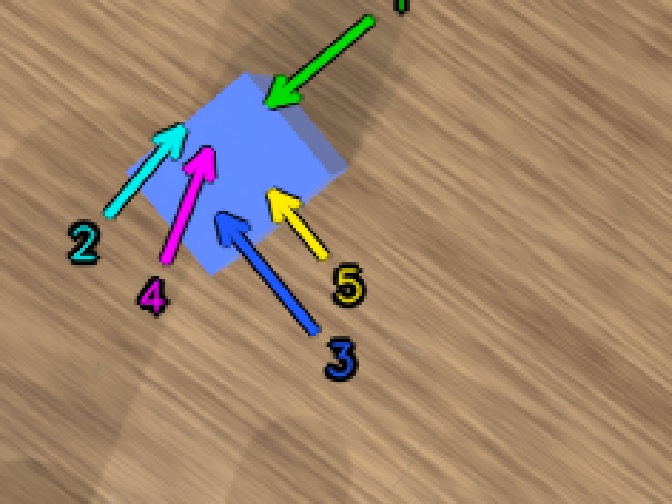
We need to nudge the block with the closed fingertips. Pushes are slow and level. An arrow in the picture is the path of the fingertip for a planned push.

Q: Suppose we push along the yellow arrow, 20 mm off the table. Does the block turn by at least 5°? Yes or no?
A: No
